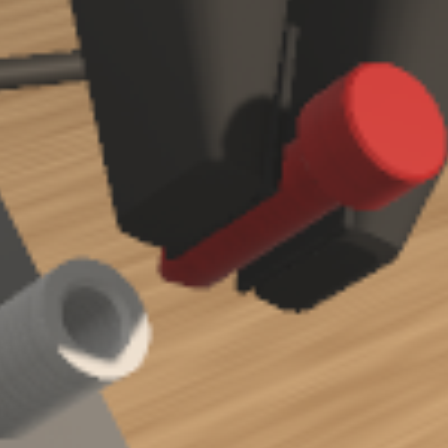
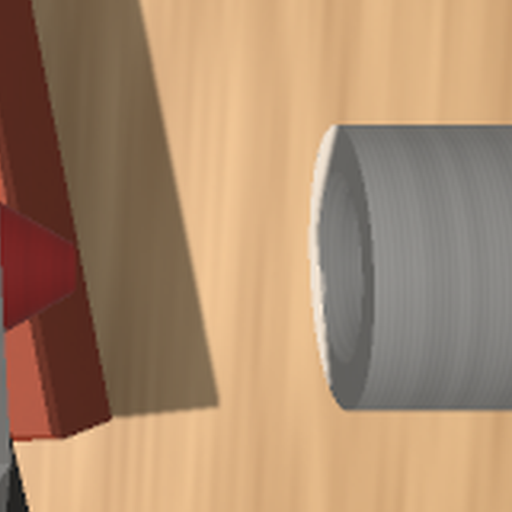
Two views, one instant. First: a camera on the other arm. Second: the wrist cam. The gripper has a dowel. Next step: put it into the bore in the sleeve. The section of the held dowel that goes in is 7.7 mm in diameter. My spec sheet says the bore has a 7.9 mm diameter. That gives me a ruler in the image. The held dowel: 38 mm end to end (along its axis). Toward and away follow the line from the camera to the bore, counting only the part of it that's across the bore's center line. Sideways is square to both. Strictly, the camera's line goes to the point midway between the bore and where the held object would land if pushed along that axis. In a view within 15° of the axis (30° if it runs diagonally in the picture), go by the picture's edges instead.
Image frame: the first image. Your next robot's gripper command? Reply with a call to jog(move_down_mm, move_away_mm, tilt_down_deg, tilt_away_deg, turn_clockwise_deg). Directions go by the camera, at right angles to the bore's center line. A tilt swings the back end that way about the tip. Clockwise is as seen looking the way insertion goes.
jog(0.0, -0.1, 0, 0, 0)
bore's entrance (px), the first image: [96, 317]
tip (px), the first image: [167, 271]
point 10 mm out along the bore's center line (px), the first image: [147, 284]
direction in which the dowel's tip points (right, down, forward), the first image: [-0.53, 0.41, 0.74]
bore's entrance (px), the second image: [339, 266]
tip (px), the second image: [73, 267]
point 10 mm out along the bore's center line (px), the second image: [142, 266]
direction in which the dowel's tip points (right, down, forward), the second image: [1.00, 0.00, 0.01]
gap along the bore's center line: 14 mm
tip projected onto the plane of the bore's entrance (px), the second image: [339, 267]
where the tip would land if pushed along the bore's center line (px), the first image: [97, 317]
